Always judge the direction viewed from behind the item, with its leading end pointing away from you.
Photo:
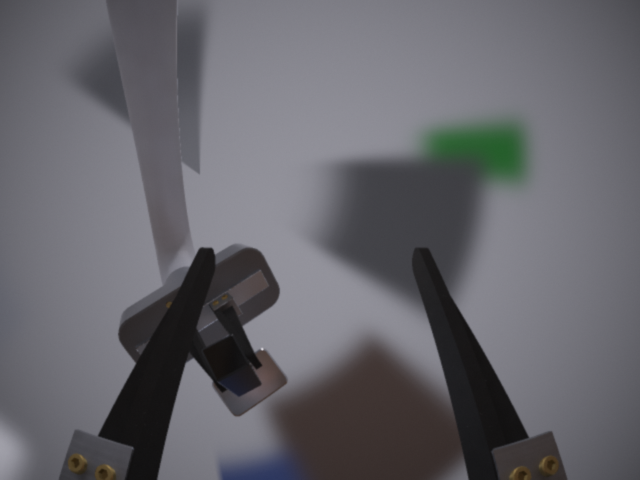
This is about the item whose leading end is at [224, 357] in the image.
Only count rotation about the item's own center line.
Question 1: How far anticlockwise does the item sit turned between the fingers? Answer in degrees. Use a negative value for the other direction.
6
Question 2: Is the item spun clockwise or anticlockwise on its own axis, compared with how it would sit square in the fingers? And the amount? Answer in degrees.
6° anticlockwise
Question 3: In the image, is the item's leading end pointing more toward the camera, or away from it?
toward
